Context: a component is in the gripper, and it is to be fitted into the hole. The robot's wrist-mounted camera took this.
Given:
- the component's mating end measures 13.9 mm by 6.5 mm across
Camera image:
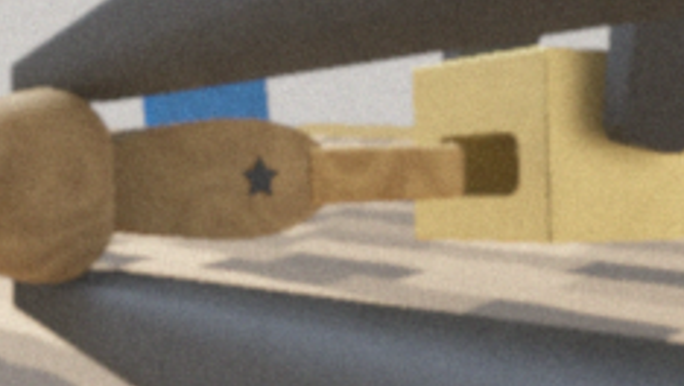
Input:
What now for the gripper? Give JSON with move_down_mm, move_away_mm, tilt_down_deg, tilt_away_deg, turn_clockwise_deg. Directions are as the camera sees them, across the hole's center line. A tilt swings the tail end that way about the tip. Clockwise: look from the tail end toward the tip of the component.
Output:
{"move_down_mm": -0.8, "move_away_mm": 5.6, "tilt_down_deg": -1, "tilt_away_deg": 1, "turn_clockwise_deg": -1}
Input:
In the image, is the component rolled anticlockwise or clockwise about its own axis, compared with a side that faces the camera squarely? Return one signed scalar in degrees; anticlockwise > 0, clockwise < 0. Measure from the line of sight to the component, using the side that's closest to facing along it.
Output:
0
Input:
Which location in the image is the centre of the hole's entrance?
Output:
x=476, y=165
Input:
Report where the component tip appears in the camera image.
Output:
x=426, y=171
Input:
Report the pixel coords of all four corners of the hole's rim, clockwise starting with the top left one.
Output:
x=436, y=136, x=518, y=130, x=520, y=196, x=437, y=197
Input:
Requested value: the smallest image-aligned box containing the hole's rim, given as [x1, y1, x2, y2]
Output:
[436, 130, 520, 197]
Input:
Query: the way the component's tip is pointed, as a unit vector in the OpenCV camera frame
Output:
[0.91, -0.03, 0.42]
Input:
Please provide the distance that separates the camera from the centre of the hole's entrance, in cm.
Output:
17.0 cm
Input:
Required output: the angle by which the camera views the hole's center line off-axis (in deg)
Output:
49
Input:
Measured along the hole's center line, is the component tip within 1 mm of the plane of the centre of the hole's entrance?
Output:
no
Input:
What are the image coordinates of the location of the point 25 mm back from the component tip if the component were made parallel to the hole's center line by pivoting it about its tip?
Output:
x=251, y=172
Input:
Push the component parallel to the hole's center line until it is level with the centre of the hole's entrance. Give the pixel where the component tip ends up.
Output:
x=506, y=171
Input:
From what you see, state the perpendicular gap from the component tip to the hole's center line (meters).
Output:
0.0056
